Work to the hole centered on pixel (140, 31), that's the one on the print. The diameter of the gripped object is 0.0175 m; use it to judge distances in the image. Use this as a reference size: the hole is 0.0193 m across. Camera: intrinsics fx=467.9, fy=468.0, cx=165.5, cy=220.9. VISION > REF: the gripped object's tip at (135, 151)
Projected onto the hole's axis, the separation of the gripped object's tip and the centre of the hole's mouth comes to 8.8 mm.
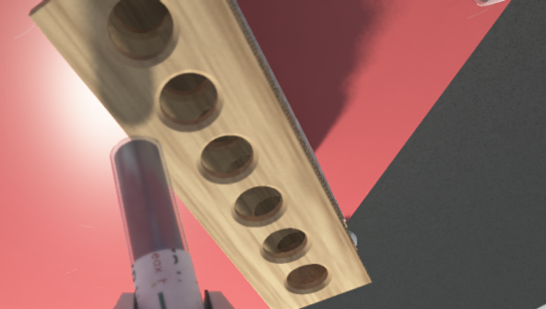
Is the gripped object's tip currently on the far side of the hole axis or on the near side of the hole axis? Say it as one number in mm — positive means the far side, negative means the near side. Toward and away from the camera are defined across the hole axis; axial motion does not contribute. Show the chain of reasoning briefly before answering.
Tip at (135, 151), hole at (140, 31)
Gap along the axis ≈ 8.8 mm
Pushed straight in, it lands at (135, 136)
Its miss has a component of 104.3 px to the far side
Scale that way ≈ 2.92 px/mm
Offset = 104.3 / 2.92 = 35.7 mm
So: 35.7

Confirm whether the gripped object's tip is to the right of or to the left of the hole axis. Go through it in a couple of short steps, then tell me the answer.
Tip at (135, 151), hole at (140, 31)
Gap along the axis ≈ 8.8 mm
Pushed straight in, it lands at (135, 136)
Its miss has a component of 4.4 px left
Scale that way ≈ 3.19 px/mm
Offset = 4.4 / 3.19 = 1.4 mm
So: left

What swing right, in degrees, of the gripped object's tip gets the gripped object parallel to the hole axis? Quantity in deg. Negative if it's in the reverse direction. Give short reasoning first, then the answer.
Tip at (135, 151)
50 mm back along its center line: (167, 292)
If it were straight, that would be at (134, 268)
The difference has a component of 34.4 px right
At about 3.8 px/mm, that's 34.4 / 3.8 = 9.1 mm
Its rear end leans asin(9.1 / 50) = 10° that way, so its tip points left
So: 10

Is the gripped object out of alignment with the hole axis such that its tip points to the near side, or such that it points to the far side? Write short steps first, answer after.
If it were straight, the gripped object would be seen about 36° from end-on
It's seen about 52° from end-on
Its rear end leans 52 - 36 = 16° to the far side, so its tip points to the near side
So: near side
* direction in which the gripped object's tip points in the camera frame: [-0.21, -0.85, 0.49]
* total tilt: 19 degrees
